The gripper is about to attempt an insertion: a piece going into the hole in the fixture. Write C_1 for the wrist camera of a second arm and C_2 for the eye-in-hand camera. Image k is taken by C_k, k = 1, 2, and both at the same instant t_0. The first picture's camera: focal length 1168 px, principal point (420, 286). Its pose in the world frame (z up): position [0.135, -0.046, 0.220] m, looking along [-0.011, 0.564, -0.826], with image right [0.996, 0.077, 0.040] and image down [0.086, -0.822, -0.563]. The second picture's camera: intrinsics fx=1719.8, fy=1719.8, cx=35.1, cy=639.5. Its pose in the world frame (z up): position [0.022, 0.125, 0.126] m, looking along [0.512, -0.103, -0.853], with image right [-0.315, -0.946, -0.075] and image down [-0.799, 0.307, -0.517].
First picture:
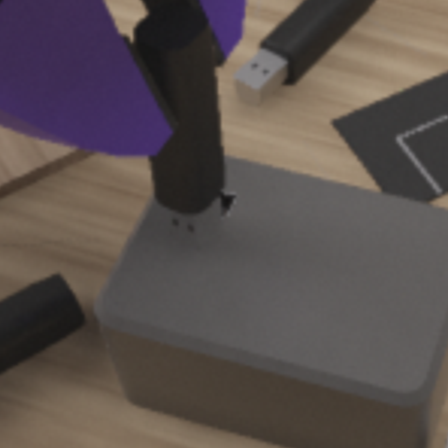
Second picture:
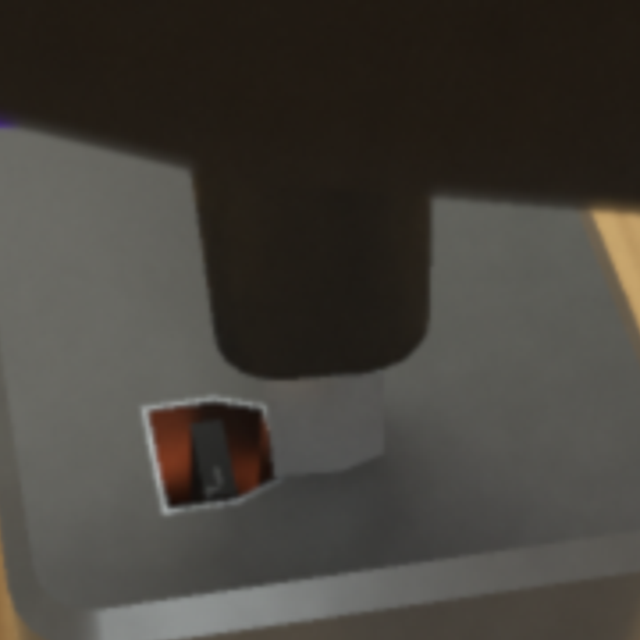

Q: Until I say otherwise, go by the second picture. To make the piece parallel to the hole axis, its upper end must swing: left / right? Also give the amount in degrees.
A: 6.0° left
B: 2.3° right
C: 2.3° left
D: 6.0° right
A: D
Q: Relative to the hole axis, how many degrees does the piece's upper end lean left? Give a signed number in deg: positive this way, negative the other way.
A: 6.0
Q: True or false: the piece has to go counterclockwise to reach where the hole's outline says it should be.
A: True.
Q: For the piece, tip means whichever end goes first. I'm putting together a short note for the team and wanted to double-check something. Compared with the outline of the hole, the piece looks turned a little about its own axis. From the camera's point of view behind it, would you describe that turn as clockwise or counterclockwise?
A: Clockwise
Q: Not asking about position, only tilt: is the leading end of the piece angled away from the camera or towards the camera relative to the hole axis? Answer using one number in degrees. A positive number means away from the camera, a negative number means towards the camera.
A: 1.8
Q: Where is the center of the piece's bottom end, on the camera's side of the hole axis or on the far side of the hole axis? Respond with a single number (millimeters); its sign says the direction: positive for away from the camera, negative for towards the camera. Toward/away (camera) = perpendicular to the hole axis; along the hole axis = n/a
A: 2.2
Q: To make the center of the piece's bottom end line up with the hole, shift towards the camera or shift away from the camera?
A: Towards
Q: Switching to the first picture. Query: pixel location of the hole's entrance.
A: (209, 205)
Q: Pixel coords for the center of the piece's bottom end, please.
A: (196, 233)
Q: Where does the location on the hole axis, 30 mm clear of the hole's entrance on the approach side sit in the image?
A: (191, 102)
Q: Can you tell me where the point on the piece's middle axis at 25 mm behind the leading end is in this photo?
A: (184, 139)
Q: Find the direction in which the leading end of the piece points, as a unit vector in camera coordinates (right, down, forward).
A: [-0.06, 0.65, 0.76]
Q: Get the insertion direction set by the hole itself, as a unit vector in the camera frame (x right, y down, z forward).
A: [-0.04, 0.56, 0.83]
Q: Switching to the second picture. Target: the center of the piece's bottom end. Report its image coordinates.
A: (327, 426)
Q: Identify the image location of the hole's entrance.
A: (213, 451)
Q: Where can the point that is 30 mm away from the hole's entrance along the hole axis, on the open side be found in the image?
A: (221, 106)
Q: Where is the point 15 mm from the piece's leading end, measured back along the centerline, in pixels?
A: (317, 277)
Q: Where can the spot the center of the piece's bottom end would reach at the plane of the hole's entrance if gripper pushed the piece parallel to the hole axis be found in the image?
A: (326, 431)
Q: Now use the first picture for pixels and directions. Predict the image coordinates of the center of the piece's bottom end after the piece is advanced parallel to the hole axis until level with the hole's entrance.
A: (196, 235)
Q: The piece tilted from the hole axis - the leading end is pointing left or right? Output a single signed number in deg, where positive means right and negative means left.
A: -2.9
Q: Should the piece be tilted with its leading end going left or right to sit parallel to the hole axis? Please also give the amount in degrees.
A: 2.9° right
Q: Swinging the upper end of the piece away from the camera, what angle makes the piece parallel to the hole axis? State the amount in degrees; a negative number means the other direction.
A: -5.5
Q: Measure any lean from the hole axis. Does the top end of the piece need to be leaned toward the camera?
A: Yes
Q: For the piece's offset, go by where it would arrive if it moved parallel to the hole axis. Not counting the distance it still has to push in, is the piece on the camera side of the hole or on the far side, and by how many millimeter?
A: On the camera side, 6.9 mm.
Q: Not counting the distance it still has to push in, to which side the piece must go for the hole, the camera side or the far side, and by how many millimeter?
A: To the far side, 6.9 mm.
